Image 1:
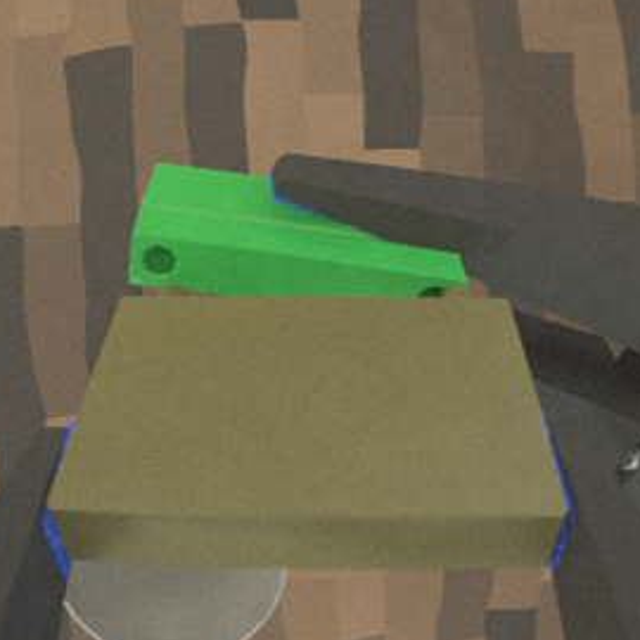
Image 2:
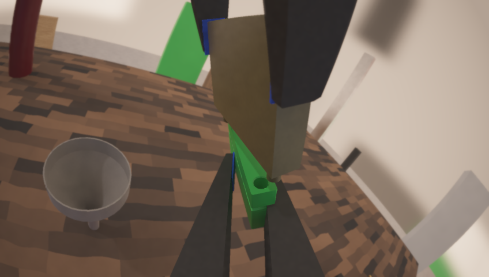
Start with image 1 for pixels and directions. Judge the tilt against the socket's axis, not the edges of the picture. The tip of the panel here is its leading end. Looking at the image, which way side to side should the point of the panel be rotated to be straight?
Left
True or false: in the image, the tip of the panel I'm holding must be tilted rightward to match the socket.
False
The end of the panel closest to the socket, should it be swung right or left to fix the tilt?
It should be swung left.
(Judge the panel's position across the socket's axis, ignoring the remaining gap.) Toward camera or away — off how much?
1.1 mm away from the camera.
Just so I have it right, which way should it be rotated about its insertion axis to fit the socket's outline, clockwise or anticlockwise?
Clockwise
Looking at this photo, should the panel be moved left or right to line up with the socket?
It should be moved left.
